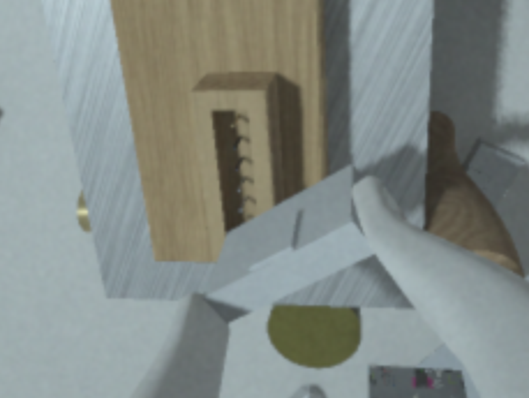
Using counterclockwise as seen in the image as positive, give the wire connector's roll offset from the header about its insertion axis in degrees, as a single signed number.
-57

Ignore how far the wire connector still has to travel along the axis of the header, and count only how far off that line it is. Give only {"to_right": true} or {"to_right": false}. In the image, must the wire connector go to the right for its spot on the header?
{"to_right": false}

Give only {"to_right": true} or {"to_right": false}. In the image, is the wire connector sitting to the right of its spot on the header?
{"to_right": true}

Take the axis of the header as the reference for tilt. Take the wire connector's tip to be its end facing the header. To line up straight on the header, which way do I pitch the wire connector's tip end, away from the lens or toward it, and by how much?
Away from the lens, 5°
